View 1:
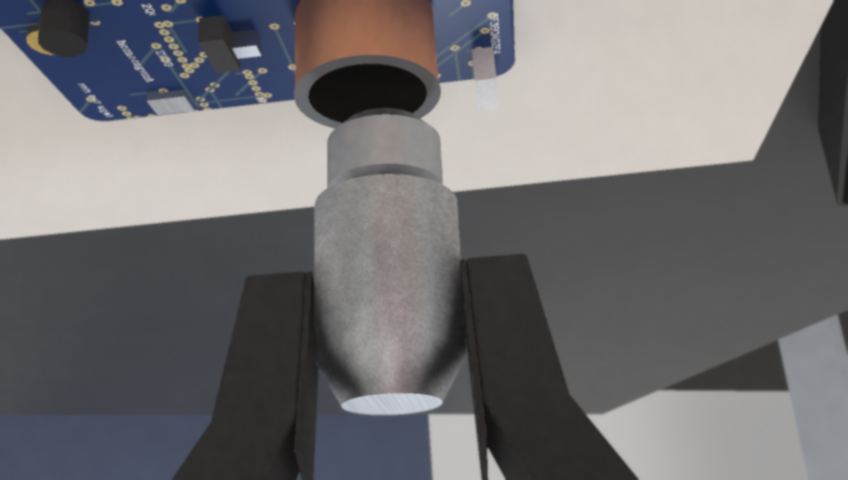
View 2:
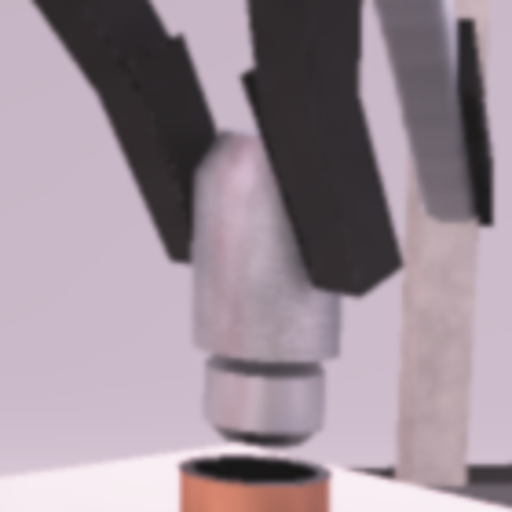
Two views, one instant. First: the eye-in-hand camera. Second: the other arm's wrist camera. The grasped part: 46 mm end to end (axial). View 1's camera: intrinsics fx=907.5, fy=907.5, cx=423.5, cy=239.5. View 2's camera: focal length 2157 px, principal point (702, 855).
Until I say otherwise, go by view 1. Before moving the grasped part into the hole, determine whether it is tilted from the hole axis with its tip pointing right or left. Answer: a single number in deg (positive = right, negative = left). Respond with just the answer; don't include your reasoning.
1
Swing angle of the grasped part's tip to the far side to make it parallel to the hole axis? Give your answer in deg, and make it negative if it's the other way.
0
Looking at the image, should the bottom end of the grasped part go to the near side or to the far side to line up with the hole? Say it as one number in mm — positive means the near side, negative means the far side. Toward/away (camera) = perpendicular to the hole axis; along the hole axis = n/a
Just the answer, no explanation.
3
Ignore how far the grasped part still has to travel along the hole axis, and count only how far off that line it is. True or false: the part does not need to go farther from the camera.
True
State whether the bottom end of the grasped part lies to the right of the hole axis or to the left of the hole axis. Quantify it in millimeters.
right, 2 mm
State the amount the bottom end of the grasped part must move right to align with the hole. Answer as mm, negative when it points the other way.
-2
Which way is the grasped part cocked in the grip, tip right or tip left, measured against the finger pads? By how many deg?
right, 2°
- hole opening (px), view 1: (367, 96)
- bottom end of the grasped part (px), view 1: (383, 128)
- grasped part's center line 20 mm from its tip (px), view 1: (387, 240)
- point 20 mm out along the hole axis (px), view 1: (373, 208)
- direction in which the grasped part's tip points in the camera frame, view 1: [-0.04, -0.93, 0.37]
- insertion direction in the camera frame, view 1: [-0.06, -0.93, 0.37]
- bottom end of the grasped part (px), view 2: (263, 438)
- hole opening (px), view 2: (255, 470)
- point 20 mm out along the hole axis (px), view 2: (257, 340)
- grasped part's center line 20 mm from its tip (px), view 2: (267, 309)
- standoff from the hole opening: 4 mm
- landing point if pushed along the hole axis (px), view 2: (263, 465)
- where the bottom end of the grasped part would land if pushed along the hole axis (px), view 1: (382, 105)
